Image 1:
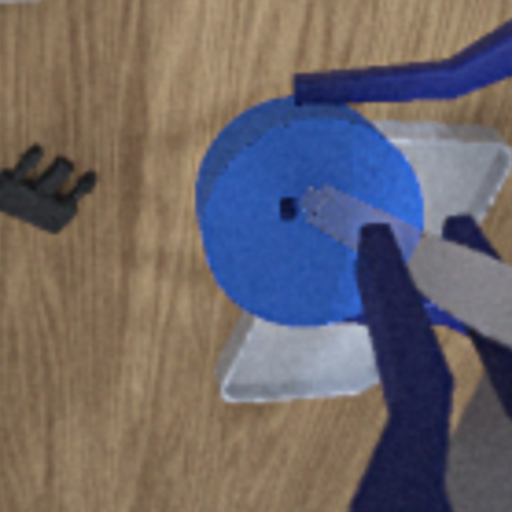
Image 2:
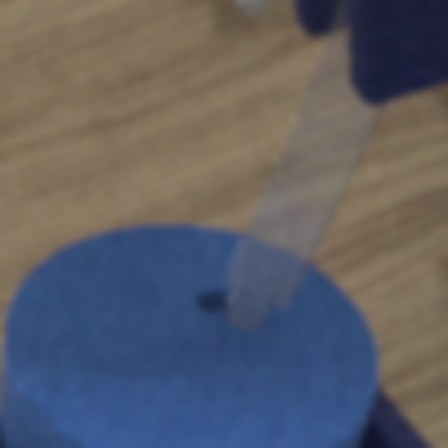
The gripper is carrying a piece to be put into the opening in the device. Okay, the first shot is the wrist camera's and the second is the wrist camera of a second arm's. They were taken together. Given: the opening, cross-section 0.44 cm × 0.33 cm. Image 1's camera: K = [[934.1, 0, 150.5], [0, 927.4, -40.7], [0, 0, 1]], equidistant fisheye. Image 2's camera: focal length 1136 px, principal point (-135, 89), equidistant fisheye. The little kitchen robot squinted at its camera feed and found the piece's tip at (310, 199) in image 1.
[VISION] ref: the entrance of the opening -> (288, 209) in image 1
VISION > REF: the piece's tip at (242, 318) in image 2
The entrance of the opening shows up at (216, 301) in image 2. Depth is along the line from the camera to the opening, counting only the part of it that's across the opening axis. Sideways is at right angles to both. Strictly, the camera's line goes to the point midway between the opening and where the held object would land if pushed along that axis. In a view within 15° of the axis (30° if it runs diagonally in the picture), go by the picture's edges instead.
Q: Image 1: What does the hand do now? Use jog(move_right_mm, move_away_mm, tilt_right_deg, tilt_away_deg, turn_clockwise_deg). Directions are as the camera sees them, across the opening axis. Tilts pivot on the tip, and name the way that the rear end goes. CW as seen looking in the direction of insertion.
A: jog(-4.0, -0.2, -11, 2, -32)
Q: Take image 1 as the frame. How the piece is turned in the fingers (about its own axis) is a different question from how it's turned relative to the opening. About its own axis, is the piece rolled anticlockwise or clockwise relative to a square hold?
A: Clockwise
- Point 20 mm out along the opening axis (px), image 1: (311, 252)
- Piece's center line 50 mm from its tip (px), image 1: (453, 276)
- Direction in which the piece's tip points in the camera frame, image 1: [-0.18, 0.05, 0.98]
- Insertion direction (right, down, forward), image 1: [-0.03, -0.07, 1.00]
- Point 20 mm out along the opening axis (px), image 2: (246, 139)
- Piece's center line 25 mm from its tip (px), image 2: (329, 133)
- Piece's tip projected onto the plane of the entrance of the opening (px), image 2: (241, 322)
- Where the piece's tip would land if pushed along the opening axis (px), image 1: (310, 198)
